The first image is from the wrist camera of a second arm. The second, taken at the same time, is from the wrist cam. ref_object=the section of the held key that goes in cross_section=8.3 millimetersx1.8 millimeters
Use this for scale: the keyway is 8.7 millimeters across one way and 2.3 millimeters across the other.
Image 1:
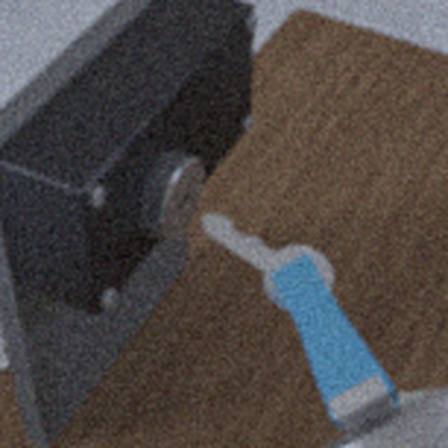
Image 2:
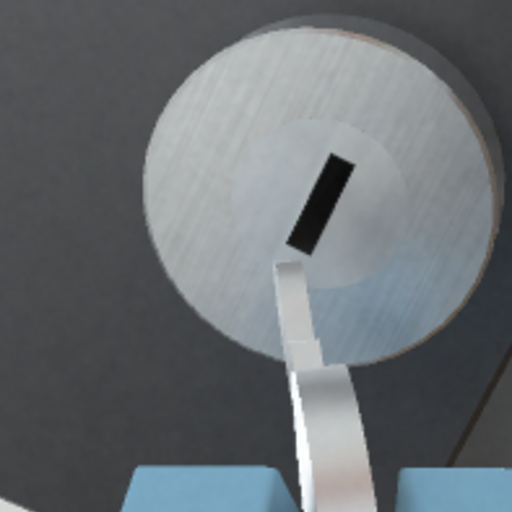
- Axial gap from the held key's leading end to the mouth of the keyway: 9.2 mm
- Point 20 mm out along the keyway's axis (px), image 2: (267, 278)
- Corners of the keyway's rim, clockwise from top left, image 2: (330, 152), (356, 165), (310, 256), (285, 244)
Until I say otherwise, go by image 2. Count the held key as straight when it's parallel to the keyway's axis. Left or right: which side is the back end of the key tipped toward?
Right
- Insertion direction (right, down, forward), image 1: [-0.90, -0.35, 0.25]
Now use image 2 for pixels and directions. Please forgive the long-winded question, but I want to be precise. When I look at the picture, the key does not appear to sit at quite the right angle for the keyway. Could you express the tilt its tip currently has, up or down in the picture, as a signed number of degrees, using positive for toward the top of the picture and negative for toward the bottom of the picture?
+10°
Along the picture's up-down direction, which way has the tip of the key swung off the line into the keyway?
Upward
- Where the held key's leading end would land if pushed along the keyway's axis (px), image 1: (179, 207)
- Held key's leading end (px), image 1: (204, 216)
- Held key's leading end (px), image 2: (286, 273)
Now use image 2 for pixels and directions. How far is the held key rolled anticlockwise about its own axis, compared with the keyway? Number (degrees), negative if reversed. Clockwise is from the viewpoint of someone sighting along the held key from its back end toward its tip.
29
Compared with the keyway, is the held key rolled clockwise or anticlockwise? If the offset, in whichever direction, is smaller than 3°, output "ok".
Anticlockwise
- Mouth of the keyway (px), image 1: (183, 200)
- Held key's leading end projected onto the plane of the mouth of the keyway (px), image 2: (309, 240)
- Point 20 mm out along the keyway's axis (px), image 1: (238, 220)
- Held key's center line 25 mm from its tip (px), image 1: (269, 260)
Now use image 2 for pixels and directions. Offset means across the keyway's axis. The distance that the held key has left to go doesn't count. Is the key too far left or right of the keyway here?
left
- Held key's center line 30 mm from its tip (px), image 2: (329, 498)
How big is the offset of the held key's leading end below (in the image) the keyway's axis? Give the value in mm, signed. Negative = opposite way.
3.0
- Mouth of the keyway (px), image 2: (320, 204)
